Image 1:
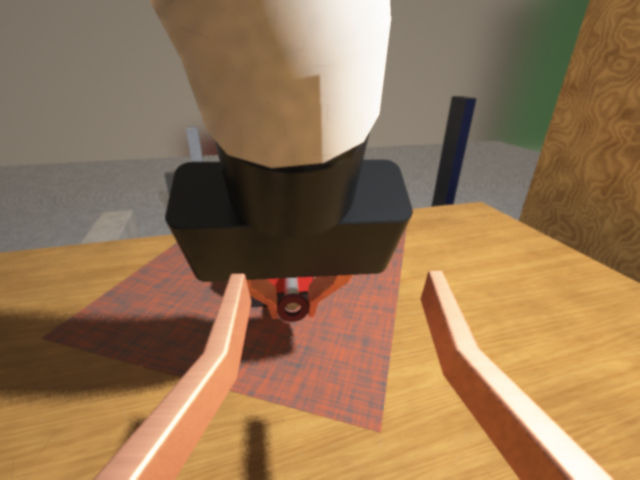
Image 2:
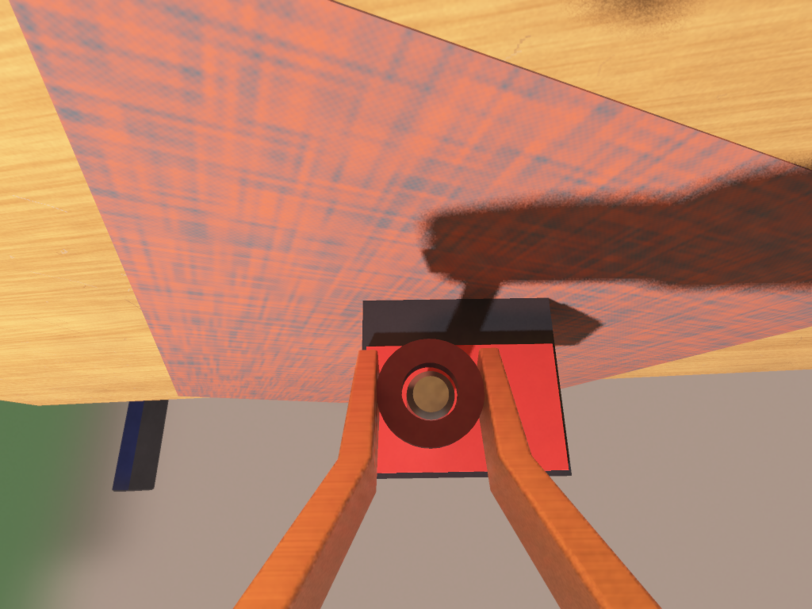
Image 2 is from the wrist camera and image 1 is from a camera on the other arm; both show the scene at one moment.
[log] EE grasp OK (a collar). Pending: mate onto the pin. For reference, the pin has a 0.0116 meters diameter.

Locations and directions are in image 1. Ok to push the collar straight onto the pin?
Yes. It's lined up and straight, so slide it straight on.
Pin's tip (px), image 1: (292, 305)
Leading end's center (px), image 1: (292, 305)
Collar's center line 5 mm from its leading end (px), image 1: (292, 309)
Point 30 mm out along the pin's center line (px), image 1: (293, 332)
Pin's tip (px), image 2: (430, 393)
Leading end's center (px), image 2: (429, 394)
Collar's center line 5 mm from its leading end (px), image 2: (430, 391)
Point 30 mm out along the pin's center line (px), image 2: (439, 366)
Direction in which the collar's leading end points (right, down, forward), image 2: [0.01, 0.35, 0.94]
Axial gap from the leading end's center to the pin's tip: 0.2 mm
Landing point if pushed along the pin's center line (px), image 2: (429, 394)
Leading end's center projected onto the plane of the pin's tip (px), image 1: (292, 305)
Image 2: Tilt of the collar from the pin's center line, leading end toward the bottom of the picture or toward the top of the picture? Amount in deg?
0.0 degrees
